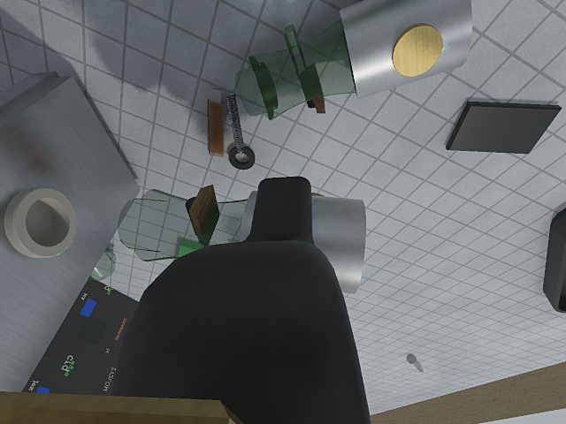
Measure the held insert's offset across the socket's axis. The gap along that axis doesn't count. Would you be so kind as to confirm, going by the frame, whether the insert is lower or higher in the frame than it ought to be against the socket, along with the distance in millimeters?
Lower, 1.5 mm
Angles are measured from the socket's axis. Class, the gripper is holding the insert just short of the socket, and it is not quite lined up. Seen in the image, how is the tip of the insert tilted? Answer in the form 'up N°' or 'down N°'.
up 8°
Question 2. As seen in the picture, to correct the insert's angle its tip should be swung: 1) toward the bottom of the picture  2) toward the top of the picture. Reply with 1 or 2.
1
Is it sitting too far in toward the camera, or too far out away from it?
Too far in toward the camera
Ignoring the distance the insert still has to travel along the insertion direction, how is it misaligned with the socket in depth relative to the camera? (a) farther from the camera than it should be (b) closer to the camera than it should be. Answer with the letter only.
b
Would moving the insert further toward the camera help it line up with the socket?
No
